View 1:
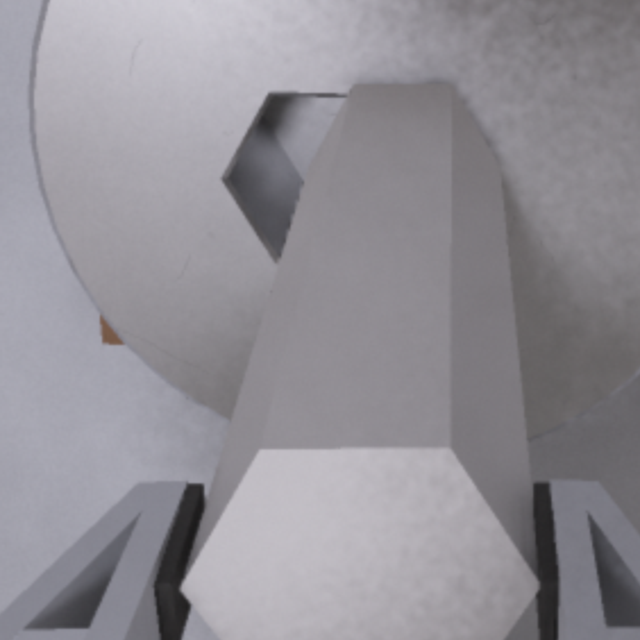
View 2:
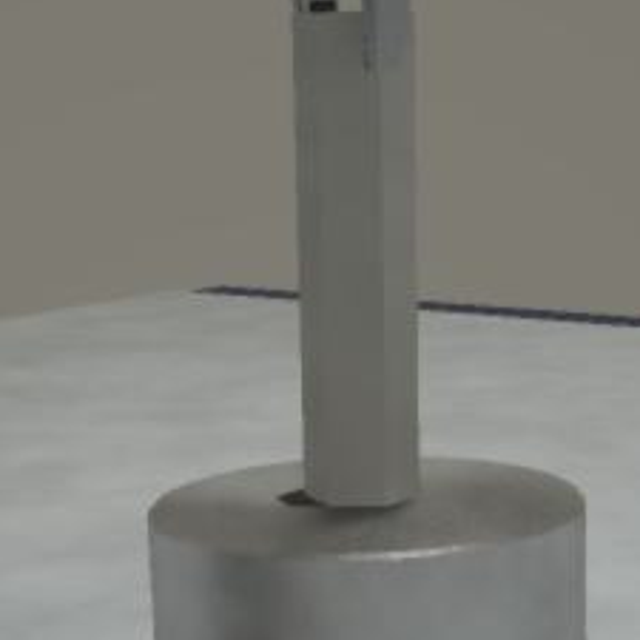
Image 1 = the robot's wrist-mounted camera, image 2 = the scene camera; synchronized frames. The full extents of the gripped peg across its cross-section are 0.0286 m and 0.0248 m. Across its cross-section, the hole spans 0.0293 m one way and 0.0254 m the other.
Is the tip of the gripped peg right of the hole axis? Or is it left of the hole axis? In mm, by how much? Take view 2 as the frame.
Right, 7.8 mm
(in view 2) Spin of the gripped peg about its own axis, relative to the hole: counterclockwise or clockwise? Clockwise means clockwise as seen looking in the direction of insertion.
Counterclockwise
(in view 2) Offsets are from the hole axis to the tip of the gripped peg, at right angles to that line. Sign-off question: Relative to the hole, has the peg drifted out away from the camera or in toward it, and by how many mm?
In toward the camera, 10.0 mm
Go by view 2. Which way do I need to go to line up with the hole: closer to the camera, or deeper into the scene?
Deeper into the scene.
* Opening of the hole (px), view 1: [323, 181]
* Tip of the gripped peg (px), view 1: [404, 166]
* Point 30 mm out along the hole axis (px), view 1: [305, 251]
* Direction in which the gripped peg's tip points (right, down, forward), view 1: [-0.02, -0.46, 0.89]
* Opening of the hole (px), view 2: [330, 494]
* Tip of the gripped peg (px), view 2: [361, 494]
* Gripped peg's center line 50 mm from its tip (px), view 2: [358, 292]
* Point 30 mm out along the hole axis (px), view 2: [326, 376]
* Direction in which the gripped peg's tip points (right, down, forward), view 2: [0.03, 0.96, 0.26]
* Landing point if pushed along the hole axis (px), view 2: [361, 502]
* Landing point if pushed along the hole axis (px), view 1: [404, 162]
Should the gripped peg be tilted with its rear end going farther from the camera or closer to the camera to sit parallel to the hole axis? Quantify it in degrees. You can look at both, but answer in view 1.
Farther, 1°
